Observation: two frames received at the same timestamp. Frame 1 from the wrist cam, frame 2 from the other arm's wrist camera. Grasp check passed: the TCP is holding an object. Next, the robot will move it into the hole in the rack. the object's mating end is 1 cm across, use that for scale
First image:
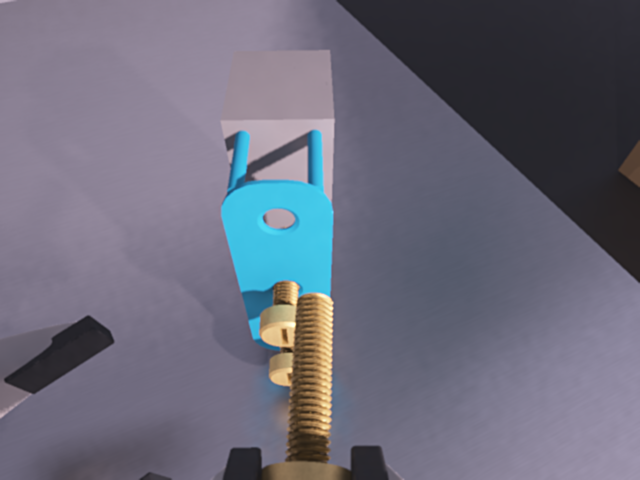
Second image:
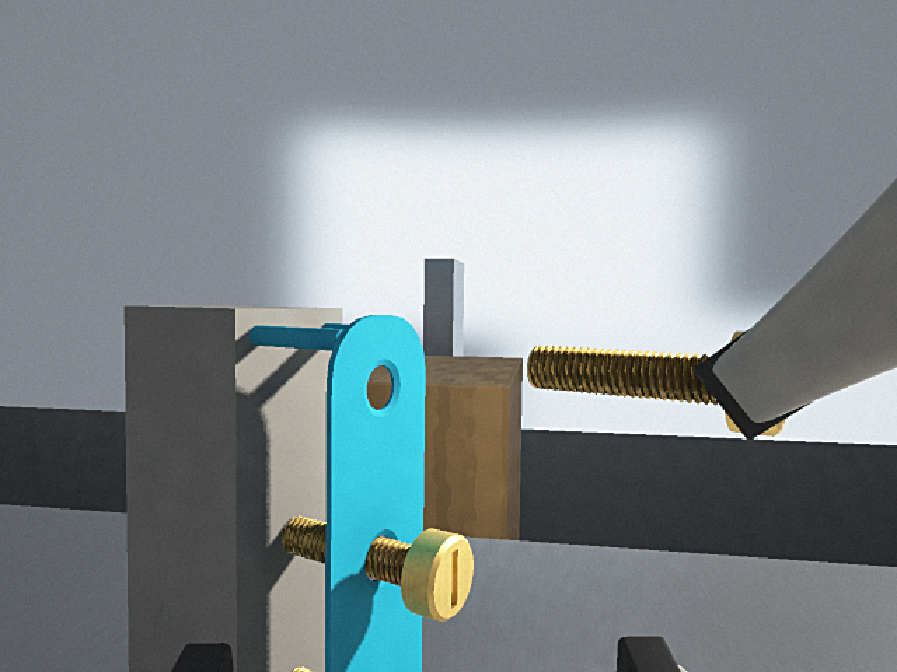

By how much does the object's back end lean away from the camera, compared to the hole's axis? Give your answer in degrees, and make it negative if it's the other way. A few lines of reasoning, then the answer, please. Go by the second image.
If it were straight, the object would be seen about 66° from end-on
It's seen about 63° from end-on
Its back end leans 66 - 63 = 3° toward the camera, so its leading end points away from the camera
So: -3
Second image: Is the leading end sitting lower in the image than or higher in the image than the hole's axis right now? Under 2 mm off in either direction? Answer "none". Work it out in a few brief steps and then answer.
Leading end at [536, 366], hole at [383, 388]
Gap along the axis ≈ 34.2 mm
Pushed straight in, it lands at [411, 358]
Its miss has a component of 32.3 px up in the image
Scale that way ≈ 4.09 px/mm
Offset = 32.3 / 4.09 = 7.9 mm
So: Higher
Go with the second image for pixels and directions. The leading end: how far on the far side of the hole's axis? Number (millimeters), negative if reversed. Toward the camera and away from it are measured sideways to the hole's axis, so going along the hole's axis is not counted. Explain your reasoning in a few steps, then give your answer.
The second image: leading end at [536, 366], hole at [383, 388]
The first image: leading end at [314, 301], hole at [278, 221]
Let g be the gap along the axis, d the offset away from the second image's camera, and s the offset downward in the second image
s ≈ -7.9 mm
In the second image it looks 33.4 mm out along the axis: 0.8 g + 0.6 d + 0.02 s = 33.4
In the first image it looks 10.6 mm across the axis (right is positive): 1.0 d - 0.03 s = 10.6
Solving: g = 34.2 mm, d = 10.4 mm
So: 10.4
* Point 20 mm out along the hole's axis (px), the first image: [276, 272]
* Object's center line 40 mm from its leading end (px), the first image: [307, 463]
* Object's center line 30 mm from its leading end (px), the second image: [672, 376]
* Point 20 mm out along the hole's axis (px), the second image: [455, 395]
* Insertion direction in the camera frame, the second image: [-0.84, -0.04, 0.54]
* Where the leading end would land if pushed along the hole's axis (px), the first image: [313, 207]
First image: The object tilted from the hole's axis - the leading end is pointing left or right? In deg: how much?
Right, 3 degrees
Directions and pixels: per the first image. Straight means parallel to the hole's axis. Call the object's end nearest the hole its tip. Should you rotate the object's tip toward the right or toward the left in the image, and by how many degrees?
Toward the left, 3°
